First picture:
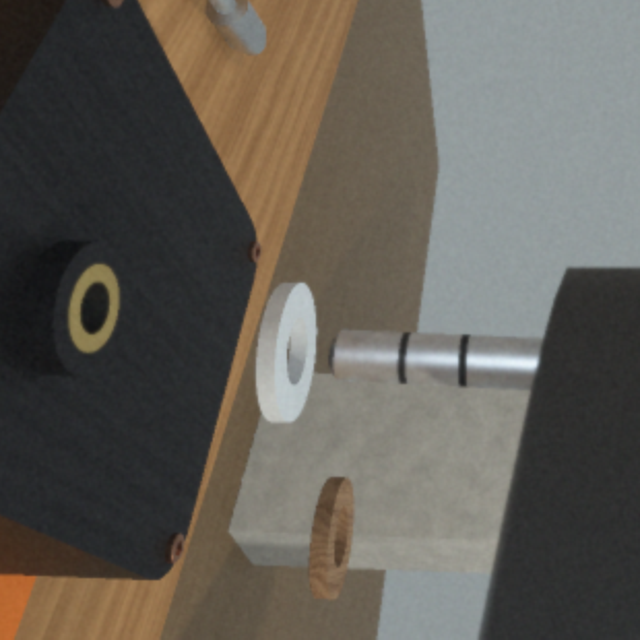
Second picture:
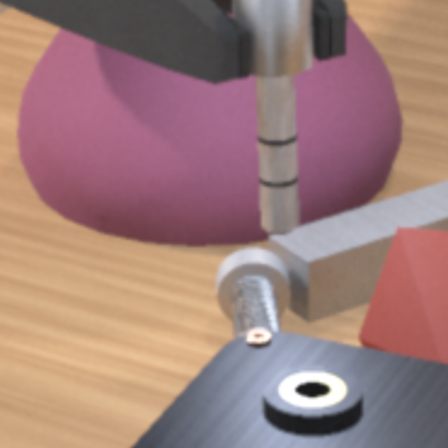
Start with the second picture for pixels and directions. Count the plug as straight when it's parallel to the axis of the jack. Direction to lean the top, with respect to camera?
Toward the camera.

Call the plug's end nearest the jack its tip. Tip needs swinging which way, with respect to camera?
Away from the camera.

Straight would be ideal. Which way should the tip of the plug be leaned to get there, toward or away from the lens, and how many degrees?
Away from the lens, 2°

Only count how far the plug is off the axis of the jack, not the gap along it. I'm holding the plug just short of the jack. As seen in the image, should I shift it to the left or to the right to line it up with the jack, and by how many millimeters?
To the right, 5 mm

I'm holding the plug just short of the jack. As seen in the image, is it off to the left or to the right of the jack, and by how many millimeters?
To the left, 5 mm

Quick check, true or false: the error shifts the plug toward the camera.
True

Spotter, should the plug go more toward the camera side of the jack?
No

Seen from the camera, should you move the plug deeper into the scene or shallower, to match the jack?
Deeper
